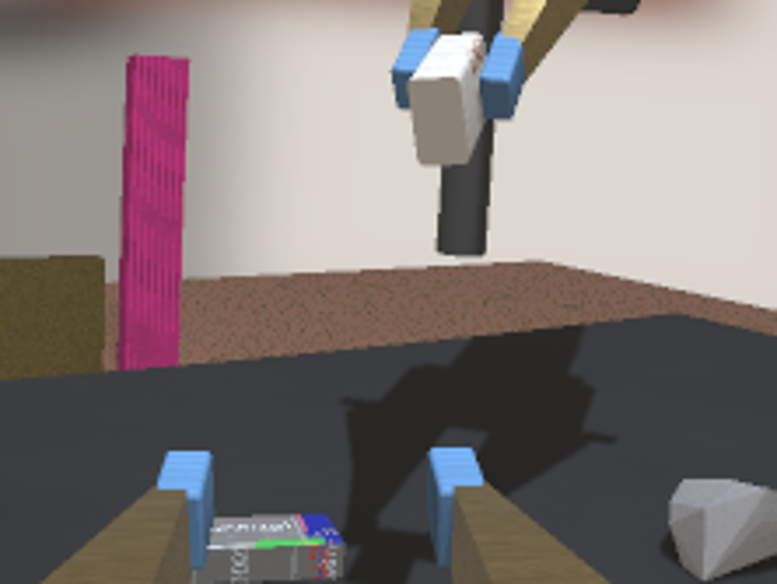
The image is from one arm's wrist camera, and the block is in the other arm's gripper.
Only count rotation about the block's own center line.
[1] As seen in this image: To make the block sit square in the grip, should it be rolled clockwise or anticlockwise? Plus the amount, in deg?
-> Clockwise, 7 degrees
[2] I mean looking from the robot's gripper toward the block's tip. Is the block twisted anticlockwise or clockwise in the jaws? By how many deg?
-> Clockwise, 7 degrees
